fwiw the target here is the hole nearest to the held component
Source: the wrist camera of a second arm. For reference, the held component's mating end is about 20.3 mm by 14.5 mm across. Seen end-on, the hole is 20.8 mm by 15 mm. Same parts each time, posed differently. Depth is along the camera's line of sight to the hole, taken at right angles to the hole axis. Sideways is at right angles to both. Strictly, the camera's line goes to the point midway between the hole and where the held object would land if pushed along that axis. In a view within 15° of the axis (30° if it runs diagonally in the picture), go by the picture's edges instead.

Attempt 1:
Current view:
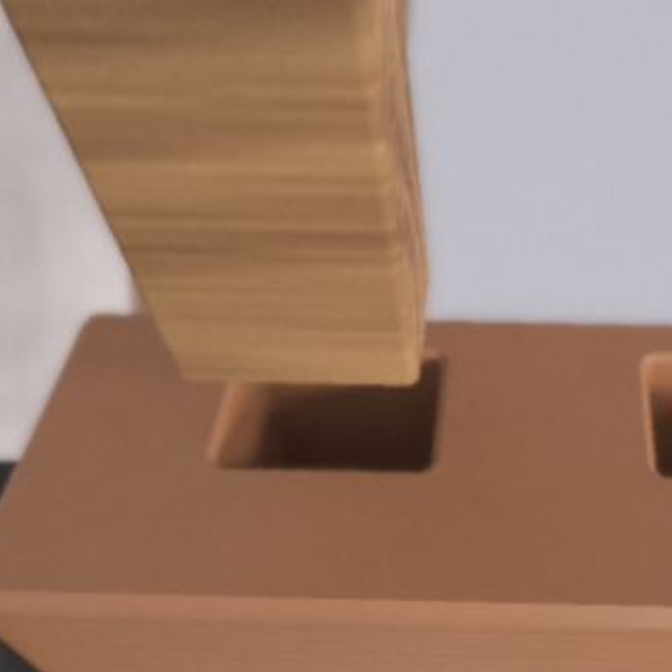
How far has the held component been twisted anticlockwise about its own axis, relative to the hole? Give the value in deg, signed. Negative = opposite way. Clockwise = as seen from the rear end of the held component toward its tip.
0

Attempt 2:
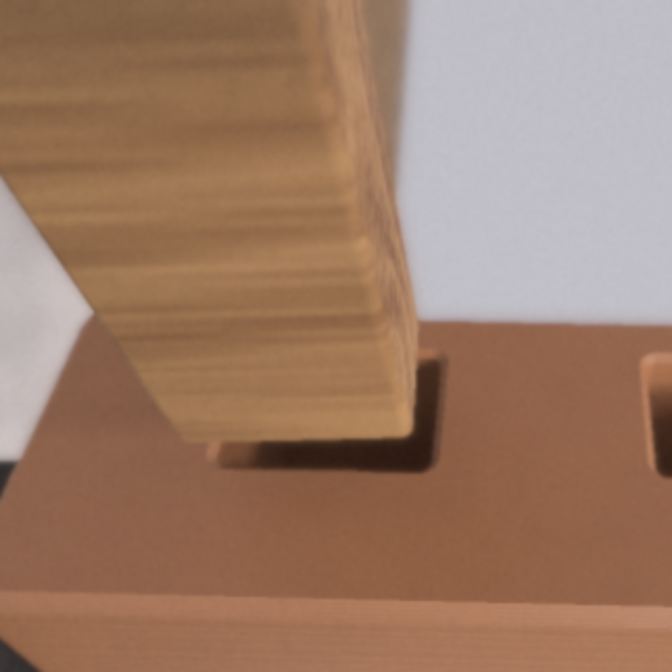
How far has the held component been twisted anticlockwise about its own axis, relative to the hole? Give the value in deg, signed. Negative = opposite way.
+2

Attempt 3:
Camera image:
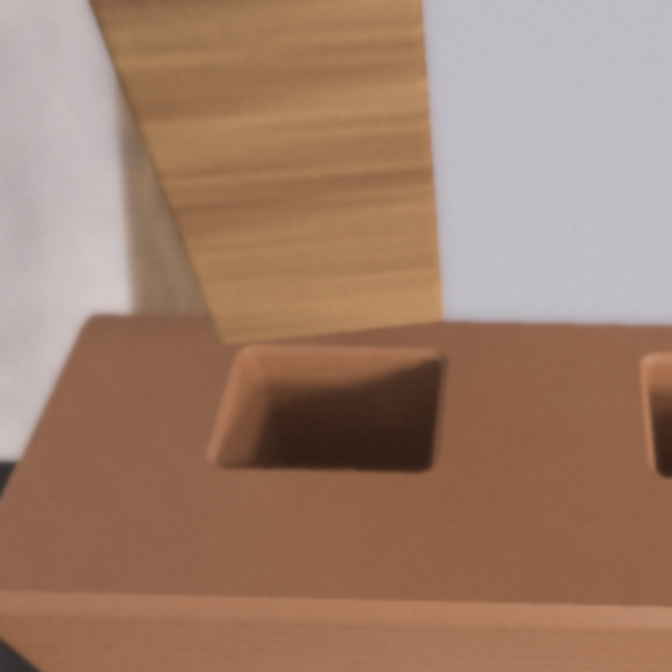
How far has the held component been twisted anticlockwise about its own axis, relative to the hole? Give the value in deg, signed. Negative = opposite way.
+11

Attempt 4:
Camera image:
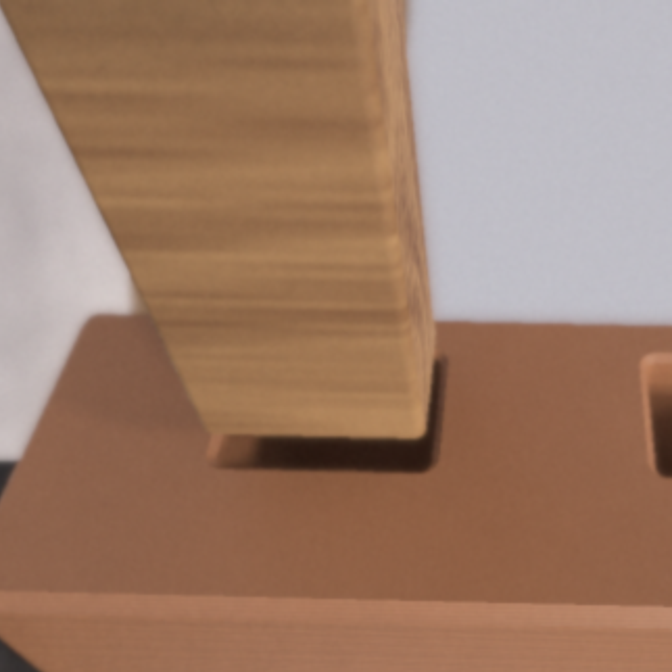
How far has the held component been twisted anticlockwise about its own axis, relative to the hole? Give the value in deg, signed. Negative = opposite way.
0

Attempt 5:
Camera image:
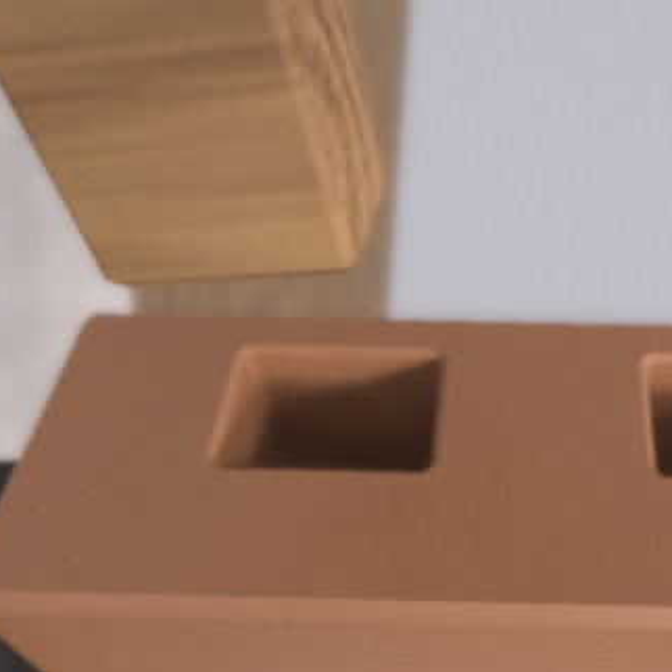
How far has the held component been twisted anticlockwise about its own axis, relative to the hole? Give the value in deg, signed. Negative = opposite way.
-2

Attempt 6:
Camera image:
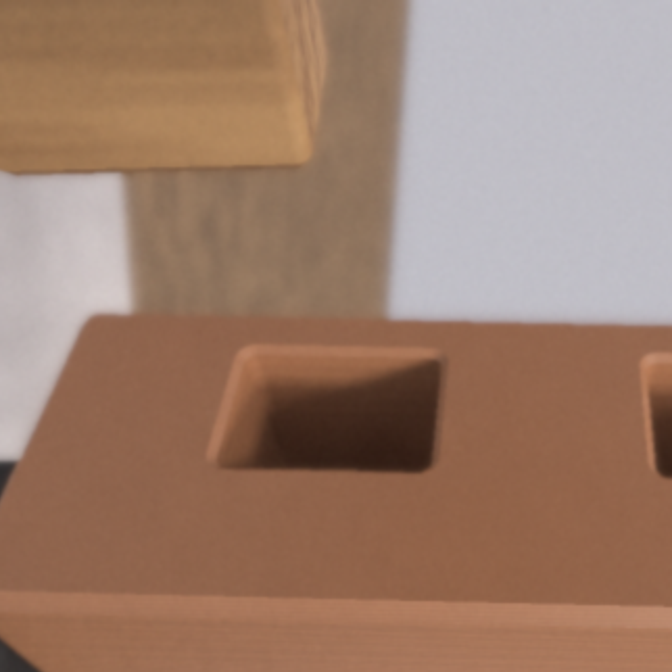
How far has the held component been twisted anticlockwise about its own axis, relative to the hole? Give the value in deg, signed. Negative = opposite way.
+4

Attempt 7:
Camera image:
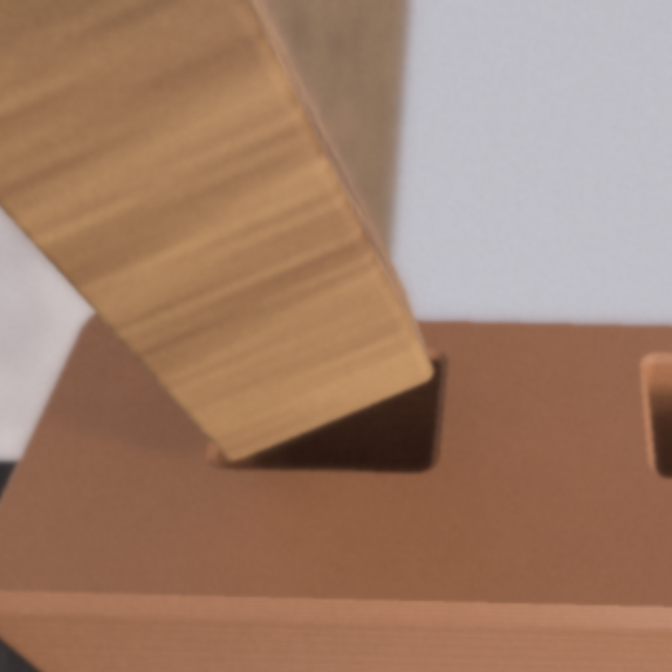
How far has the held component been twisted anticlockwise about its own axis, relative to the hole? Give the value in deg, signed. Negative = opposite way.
+18

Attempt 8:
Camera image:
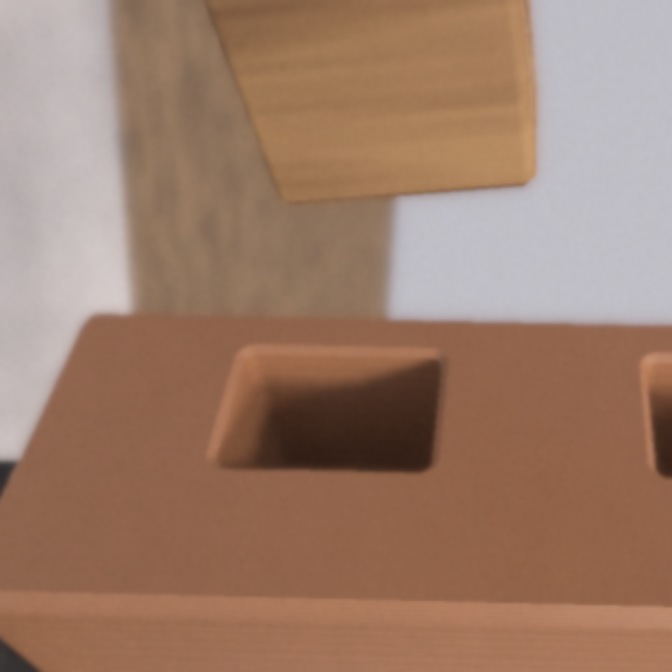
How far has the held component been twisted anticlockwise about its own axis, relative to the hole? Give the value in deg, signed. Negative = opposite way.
0
